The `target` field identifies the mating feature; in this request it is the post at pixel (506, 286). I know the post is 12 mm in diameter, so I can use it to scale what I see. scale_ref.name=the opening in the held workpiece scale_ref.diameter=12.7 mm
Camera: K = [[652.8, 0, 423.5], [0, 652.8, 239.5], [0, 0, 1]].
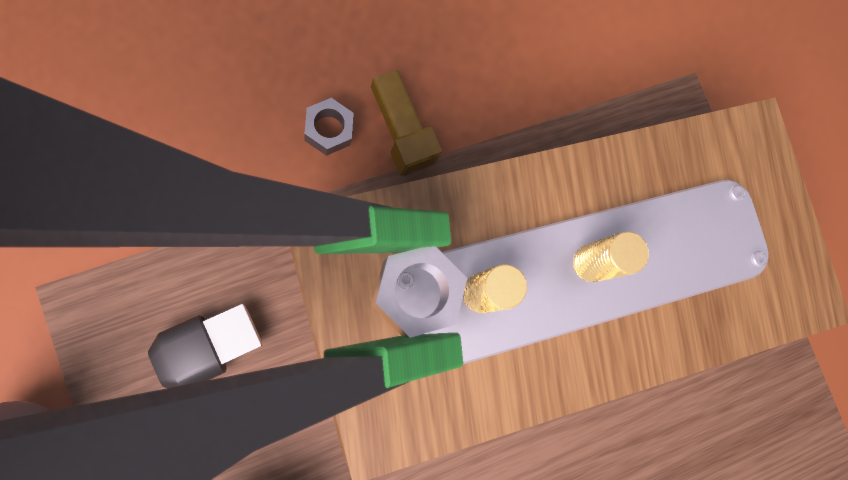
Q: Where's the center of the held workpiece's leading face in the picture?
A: (415, 293)
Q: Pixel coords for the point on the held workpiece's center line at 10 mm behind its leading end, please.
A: (422, 290)
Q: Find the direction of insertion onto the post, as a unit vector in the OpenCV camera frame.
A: [-0.17, 0.15, 0.97]
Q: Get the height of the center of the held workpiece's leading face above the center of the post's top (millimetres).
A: 4.8 mm
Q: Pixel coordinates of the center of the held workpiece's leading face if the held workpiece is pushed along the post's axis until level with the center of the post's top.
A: (412, 295)
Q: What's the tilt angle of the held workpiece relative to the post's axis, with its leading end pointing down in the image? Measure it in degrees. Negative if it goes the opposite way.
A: 0
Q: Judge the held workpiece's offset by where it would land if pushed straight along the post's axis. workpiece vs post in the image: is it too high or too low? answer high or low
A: low
